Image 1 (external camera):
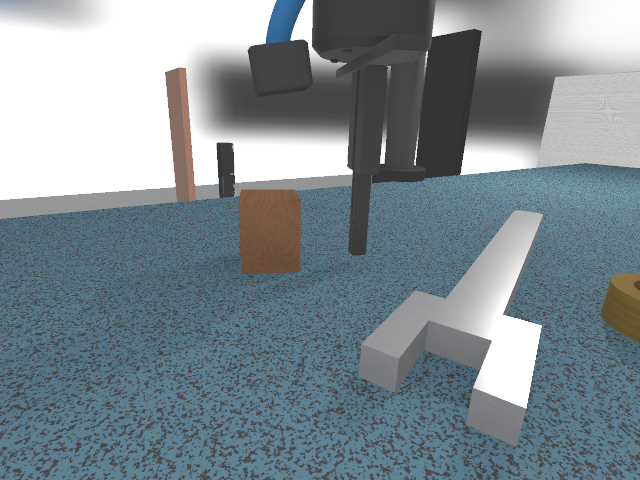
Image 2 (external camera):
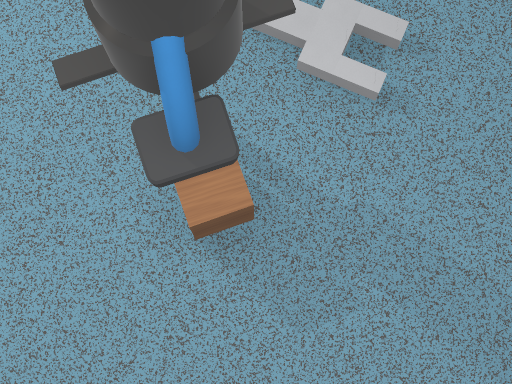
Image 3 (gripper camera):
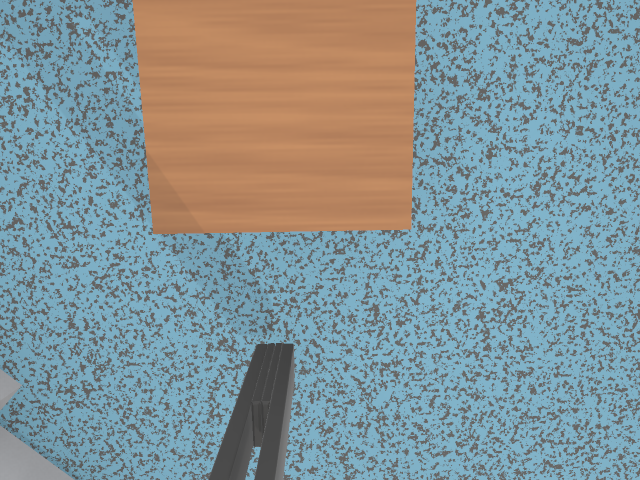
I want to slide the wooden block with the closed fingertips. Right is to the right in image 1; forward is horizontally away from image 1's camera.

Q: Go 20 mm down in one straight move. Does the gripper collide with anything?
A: Yes.
